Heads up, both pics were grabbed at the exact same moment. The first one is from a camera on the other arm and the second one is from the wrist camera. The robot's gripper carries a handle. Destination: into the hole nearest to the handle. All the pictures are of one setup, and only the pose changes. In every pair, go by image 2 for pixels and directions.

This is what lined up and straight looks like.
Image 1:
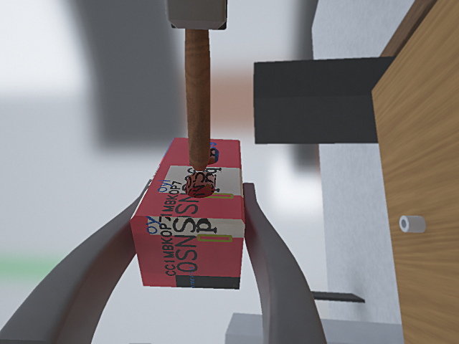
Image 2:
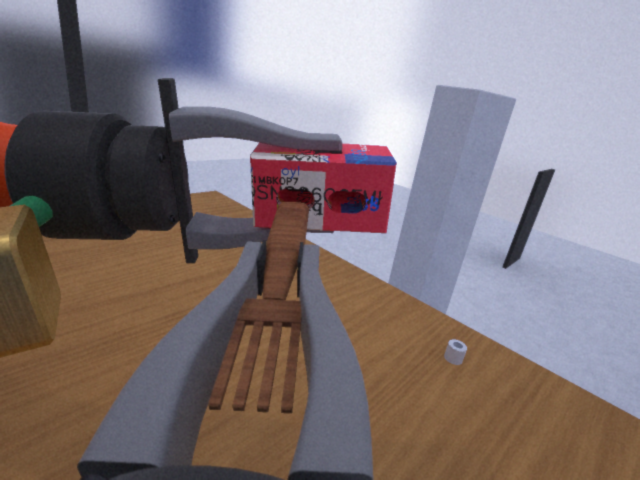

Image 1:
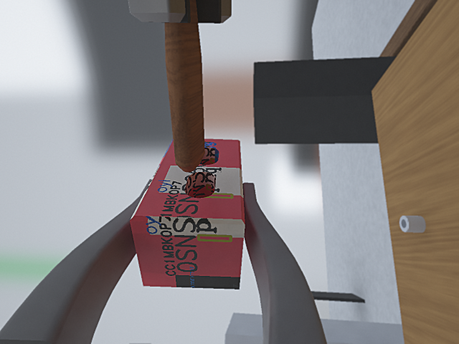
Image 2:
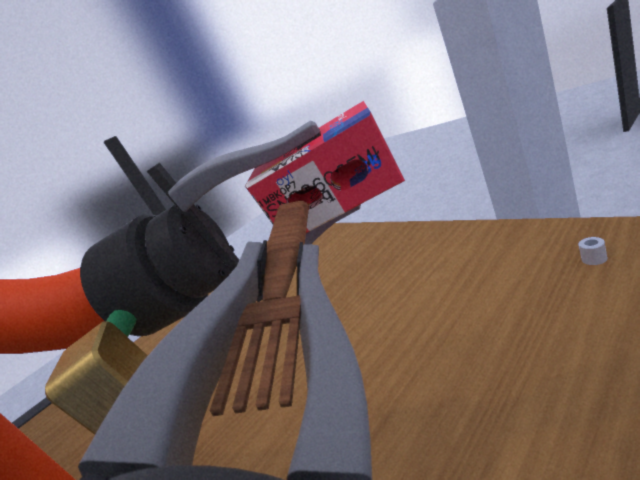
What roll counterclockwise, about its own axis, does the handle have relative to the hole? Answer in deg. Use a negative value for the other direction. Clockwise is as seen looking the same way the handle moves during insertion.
-18
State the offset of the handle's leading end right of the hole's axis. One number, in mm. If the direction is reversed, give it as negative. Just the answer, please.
-5
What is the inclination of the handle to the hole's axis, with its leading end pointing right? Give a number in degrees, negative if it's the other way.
1
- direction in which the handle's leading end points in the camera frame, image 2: [0.02, -0.47, 0.88]

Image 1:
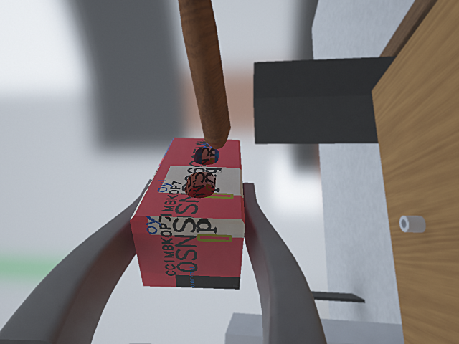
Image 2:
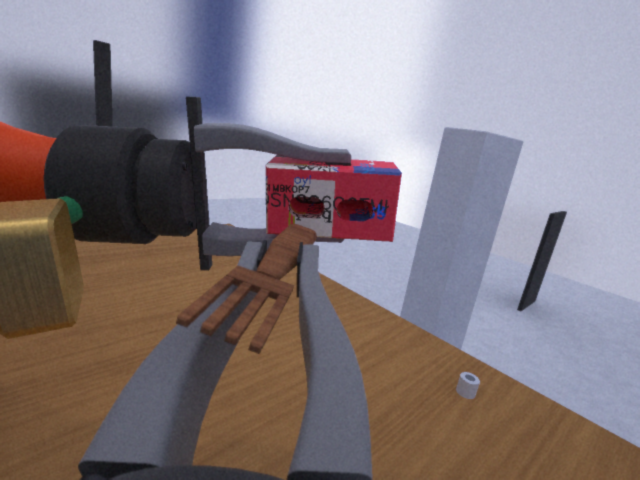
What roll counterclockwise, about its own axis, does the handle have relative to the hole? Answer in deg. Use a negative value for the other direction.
-15
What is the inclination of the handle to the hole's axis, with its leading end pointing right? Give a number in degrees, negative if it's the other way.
6
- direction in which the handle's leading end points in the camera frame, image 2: [0.11, -0.21, 0.97]

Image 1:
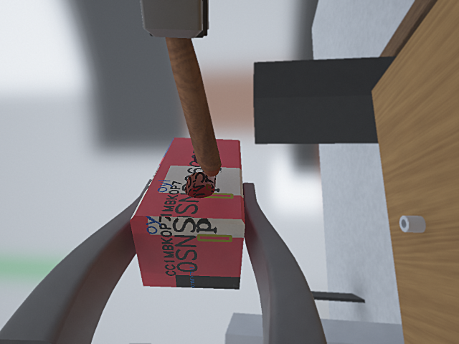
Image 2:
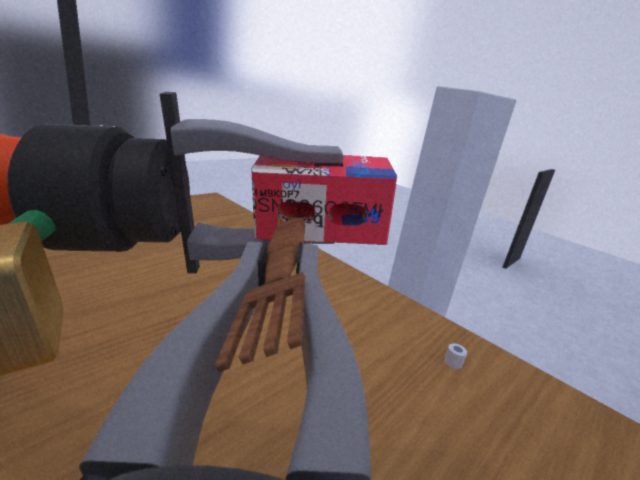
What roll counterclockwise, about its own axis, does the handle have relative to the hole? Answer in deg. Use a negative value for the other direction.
22
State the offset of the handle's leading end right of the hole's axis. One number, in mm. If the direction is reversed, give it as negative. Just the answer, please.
-1
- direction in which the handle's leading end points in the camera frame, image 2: [-0.02, -0.27, 0.96]

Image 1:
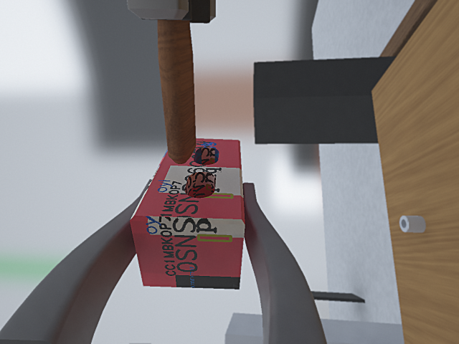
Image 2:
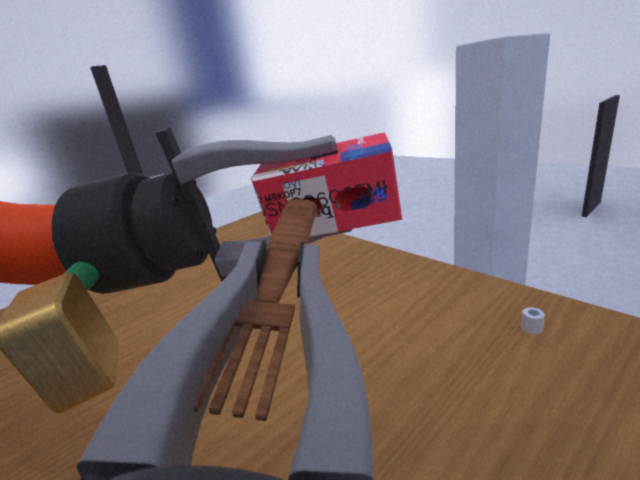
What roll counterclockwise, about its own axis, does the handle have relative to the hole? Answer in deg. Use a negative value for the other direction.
-16
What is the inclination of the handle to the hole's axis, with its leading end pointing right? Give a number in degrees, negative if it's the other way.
3
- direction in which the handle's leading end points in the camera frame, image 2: [0.11, -0.50, 0.86]
